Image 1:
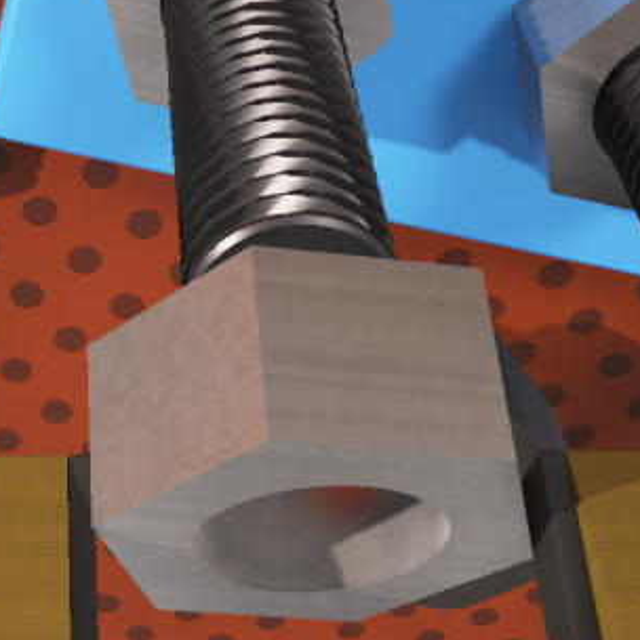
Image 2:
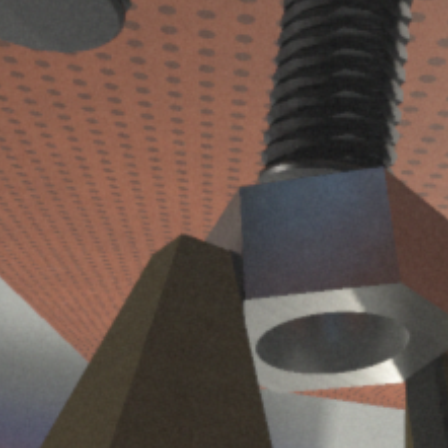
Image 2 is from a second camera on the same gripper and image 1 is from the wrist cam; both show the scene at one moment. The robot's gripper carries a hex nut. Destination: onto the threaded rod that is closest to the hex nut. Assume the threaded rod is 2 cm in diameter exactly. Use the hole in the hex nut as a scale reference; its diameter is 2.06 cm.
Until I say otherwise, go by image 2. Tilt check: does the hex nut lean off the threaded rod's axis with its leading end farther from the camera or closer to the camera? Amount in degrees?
15 degrees farther

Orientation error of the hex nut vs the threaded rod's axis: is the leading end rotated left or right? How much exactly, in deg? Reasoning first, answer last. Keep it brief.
Leading end at (320, 237)
10 mm back along its center line: (326, 299)
If it were straight, that would be at (311, 305)
The difference has a component of 13.7 px right
At about 7.21 px/mm, that's 13.7 / 7.21 = 1.9 mm
Its tail end leans asin(1.9 / 10) = 11° that way, so its leading end points left
Answer: 11 degrees left
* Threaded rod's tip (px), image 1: (293, 307)
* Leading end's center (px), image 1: (299, 362)
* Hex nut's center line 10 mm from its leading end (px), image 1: (309, 465)
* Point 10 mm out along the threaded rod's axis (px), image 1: (304, 381)
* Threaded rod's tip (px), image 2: (324, 190)
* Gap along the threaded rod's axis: 7.2 mm
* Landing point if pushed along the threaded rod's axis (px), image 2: (325, 190)
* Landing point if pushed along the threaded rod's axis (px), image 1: (291, 310)
